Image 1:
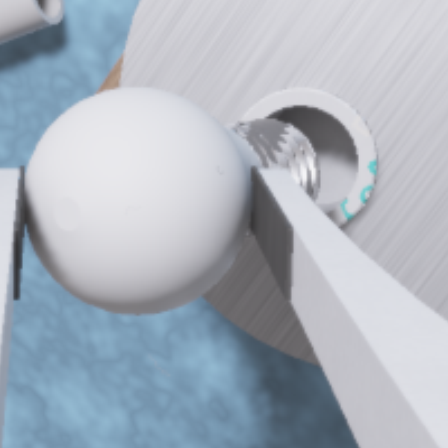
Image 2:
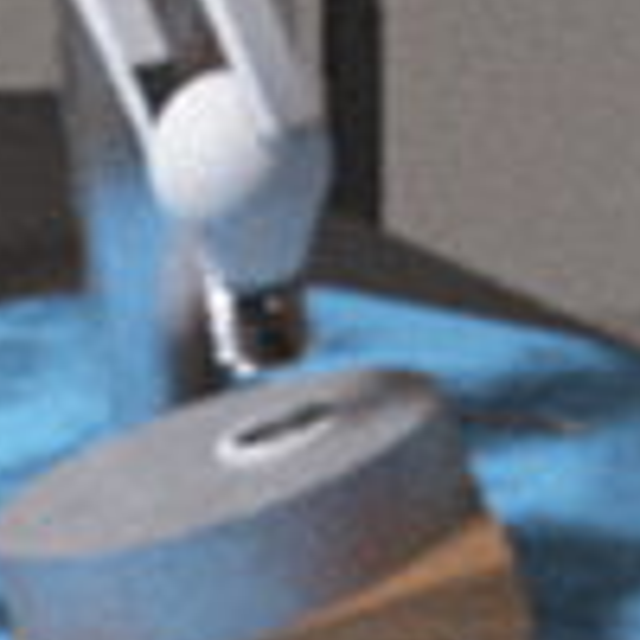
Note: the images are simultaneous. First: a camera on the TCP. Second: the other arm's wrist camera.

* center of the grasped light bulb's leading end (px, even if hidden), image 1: [272, 173]
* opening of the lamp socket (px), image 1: [300, 161]
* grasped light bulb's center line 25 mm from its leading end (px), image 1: [181, 191]
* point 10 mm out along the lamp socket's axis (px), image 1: [289, 168]
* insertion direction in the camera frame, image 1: [0.34, -0.05, 0.94]
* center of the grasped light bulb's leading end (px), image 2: [265, 354]
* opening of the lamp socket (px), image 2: [280, 426]
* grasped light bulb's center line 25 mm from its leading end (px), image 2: [248, 220]
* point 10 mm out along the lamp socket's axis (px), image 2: [262, 373]
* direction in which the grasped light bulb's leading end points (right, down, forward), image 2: [0.12, 0.89, 0.44]
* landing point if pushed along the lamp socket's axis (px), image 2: [289, 426]
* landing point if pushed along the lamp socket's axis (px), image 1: [288, 164]
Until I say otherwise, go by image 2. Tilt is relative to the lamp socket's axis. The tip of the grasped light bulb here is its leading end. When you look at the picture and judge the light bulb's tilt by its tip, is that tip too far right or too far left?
The tip is too far left.
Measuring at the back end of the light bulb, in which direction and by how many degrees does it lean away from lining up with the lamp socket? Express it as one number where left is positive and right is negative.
-10°
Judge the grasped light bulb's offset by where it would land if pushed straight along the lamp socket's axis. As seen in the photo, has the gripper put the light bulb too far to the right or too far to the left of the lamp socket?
It has put it too far to the right.
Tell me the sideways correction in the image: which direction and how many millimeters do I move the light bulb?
Left, 1.5 mm
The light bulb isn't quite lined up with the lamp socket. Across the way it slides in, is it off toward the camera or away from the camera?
toward
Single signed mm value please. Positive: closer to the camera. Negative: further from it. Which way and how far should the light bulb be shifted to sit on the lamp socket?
-1.4
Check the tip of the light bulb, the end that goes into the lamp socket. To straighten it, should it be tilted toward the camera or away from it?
Toward the camera
